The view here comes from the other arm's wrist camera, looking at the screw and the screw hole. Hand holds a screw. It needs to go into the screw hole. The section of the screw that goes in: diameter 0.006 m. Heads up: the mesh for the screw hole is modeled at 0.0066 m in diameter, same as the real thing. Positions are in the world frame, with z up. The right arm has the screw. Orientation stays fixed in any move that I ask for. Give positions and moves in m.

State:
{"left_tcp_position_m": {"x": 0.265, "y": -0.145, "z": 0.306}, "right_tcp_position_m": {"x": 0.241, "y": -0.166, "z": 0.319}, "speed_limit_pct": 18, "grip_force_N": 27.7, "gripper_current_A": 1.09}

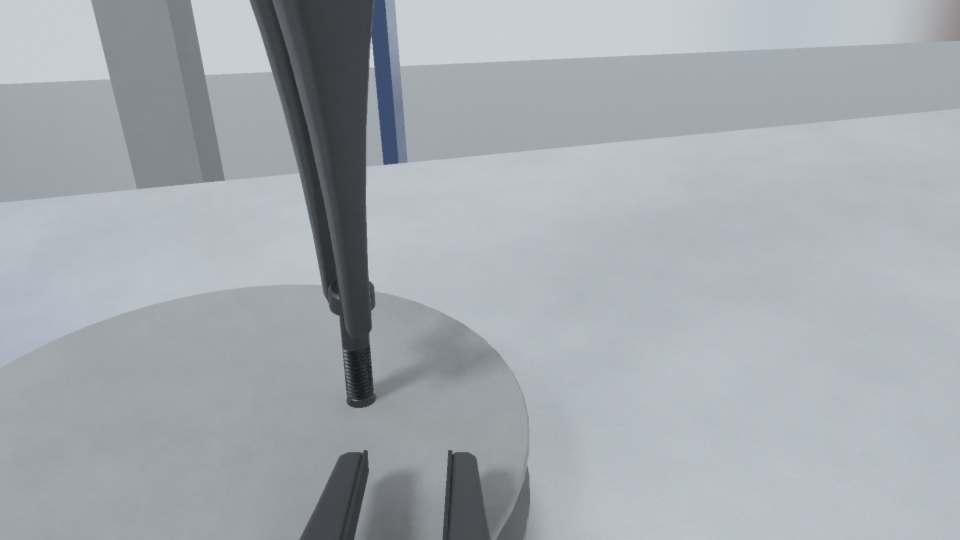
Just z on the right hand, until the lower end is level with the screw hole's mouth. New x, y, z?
{"x": 0.241, "y": -0.166, "z": 0.318}
